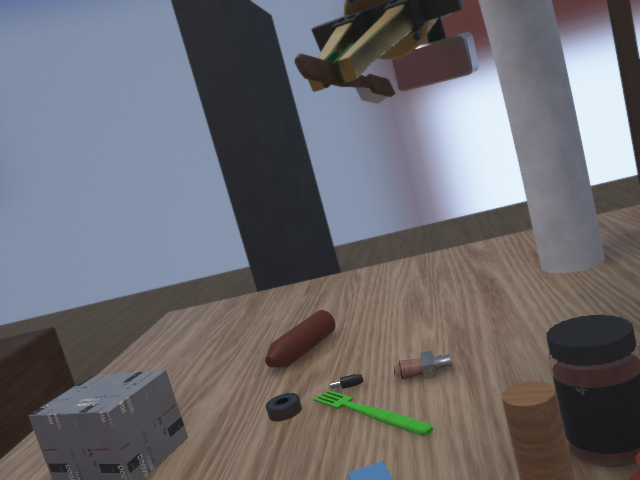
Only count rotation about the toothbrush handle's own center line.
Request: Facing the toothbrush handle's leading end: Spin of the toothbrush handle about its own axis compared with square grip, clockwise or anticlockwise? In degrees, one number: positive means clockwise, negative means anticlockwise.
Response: -19.5
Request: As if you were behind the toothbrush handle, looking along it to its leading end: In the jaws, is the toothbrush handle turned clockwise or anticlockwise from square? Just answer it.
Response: Clockwise
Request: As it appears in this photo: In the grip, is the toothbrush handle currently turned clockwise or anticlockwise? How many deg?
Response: Anticlockwise, 19.5 degrees
